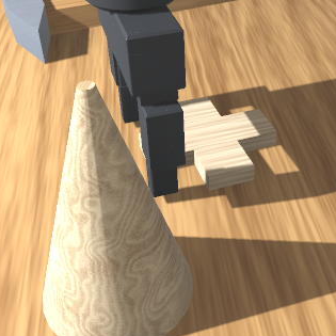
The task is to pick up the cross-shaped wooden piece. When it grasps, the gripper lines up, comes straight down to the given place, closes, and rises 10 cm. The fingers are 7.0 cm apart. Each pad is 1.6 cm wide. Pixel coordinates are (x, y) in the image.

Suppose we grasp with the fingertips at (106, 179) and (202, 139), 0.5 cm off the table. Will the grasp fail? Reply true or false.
true
